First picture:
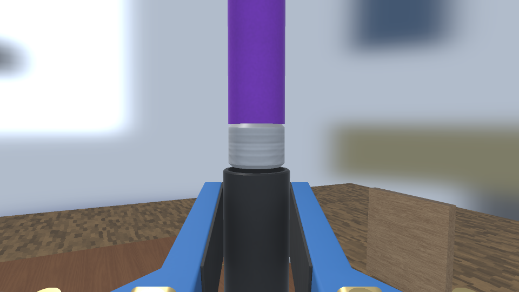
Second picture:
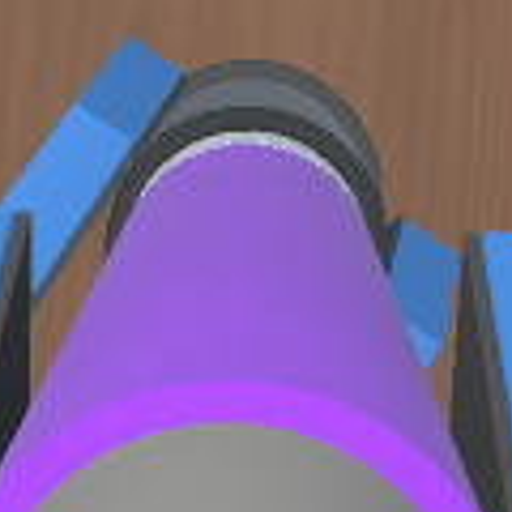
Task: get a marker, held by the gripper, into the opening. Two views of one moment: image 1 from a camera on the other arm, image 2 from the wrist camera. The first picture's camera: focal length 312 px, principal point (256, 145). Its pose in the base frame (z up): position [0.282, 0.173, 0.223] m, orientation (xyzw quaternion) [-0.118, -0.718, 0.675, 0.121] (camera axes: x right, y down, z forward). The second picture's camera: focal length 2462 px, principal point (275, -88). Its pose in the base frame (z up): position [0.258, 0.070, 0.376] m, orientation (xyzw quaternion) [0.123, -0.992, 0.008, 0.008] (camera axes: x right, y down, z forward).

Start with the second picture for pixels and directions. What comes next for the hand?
It's lined up and straight, so slide it straight in.
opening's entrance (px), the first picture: (256, 169)
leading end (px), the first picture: (256, 165)
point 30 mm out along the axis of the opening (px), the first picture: (256, 62)
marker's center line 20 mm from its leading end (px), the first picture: (256, 95)
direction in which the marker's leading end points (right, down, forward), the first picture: [0.00, 1.00, 0.06]
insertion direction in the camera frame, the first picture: [0.00, 1.00, 0.06]
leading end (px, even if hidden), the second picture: (246, 250)
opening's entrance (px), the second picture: (247, 248)
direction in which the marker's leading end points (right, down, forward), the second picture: [-0.01, 0.02, 1.00]
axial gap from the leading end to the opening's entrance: 0.9 mm
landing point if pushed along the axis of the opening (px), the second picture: (247, 248)
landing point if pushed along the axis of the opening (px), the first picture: (256, 169)
